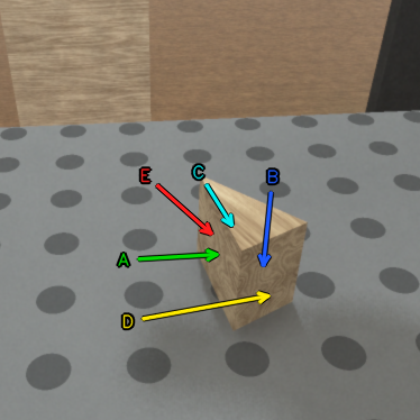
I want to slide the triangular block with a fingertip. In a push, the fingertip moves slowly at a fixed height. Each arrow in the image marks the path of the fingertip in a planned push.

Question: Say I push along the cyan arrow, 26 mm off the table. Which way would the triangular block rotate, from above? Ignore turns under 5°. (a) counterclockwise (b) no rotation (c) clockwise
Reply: a
